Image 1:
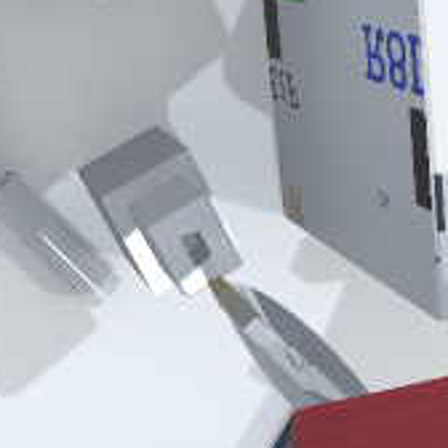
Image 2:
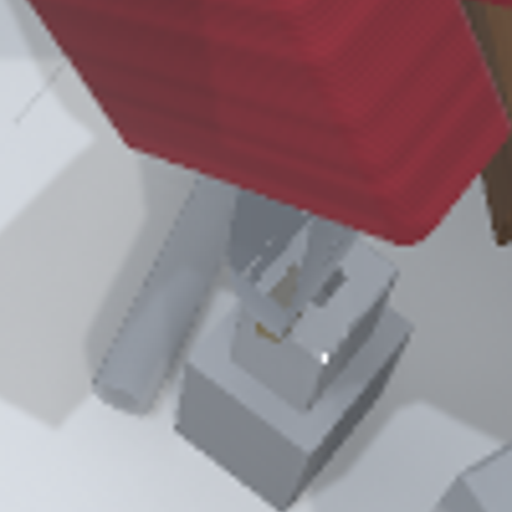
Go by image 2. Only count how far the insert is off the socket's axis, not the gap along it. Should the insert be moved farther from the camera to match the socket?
Yes
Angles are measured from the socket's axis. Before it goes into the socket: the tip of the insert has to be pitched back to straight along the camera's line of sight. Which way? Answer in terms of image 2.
Toward the lens
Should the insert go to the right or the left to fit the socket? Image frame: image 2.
It should go to the right.
